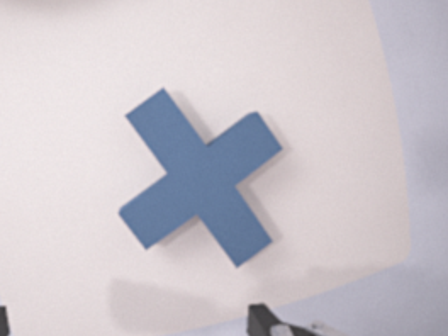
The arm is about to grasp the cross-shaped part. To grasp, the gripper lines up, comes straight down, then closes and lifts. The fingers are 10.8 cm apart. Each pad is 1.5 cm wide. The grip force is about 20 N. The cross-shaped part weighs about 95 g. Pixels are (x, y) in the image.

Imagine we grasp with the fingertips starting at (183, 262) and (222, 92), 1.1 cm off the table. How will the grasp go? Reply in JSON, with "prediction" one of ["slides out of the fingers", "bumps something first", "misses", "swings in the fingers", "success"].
{"prediction": "success"}
